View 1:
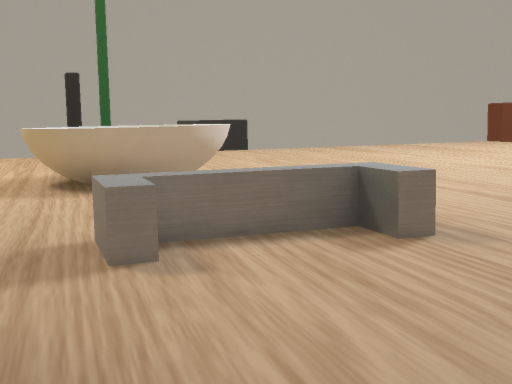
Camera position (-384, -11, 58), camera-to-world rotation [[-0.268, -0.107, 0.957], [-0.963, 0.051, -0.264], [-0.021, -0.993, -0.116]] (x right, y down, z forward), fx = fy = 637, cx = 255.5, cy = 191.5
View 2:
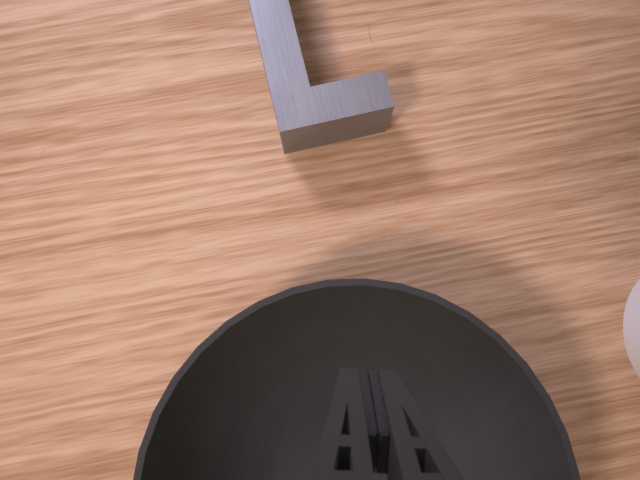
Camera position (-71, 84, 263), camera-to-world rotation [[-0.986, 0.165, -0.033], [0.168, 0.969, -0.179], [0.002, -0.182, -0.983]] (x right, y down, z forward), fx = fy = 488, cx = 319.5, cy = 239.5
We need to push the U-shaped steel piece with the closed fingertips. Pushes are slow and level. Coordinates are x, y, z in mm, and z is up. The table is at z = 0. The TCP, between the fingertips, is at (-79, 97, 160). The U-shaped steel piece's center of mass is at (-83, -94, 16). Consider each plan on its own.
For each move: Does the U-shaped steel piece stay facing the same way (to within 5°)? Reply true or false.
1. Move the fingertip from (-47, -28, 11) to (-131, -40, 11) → false
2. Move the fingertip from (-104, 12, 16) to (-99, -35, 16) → true
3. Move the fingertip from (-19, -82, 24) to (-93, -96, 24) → true
